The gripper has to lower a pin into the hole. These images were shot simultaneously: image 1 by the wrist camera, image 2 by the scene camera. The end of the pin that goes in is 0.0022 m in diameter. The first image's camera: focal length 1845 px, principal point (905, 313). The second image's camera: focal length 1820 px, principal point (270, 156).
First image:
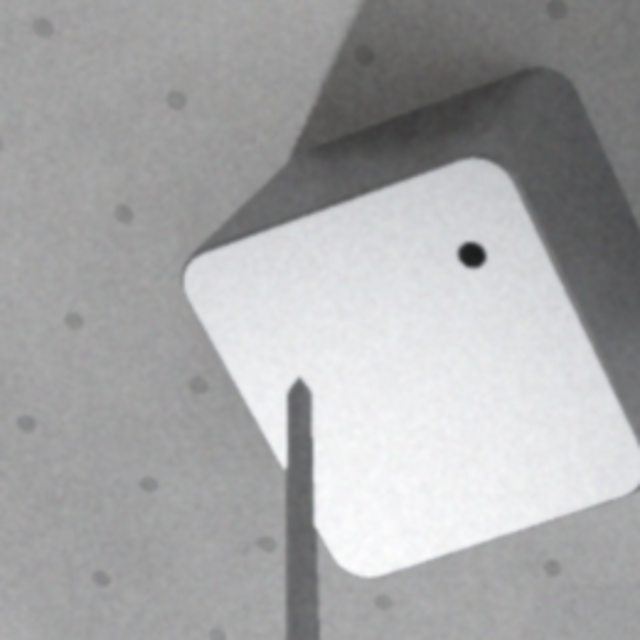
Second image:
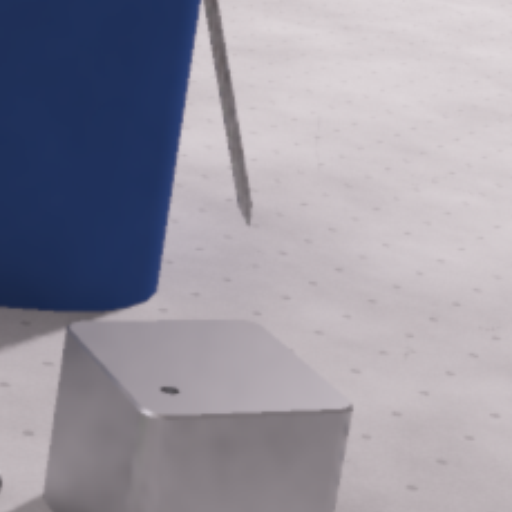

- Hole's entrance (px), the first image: (472, 255)
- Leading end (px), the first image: (299, 376)
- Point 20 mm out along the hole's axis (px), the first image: (417, 338)
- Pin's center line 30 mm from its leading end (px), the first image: (301, 575)
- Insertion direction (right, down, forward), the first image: [0.02, -0.40, 0.92]
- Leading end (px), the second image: (248, 226)
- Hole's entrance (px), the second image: (169, 390)
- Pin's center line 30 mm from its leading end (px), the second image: (215, 31)
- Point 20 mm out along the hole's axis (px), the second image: (188, 267)
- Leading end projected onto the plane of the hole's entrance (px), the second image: (221, 395)
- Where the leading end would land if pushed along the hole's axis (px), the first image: (390, 256)
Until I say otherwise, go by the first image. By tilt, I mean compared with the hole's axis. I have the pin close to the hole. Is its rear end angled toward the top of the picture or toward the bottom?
Bottom
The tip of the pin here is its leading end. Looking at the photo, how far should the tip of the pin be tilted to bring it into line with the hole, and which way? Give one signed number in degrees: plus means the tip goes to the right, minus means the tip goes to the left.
18.0°
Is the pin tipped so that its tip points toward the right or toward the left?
Its tip points toward the left.
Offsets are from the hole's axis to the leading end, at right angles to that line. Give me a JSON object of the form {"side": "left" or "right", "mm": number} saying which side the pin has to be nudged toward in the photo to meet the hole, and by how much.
{"side": "right", "mm": 8.0}
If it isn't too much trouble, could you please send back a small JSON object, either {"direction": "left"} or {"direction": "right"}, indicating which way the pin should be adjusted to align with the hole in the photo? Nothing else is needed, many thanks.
{"direction": "right"}
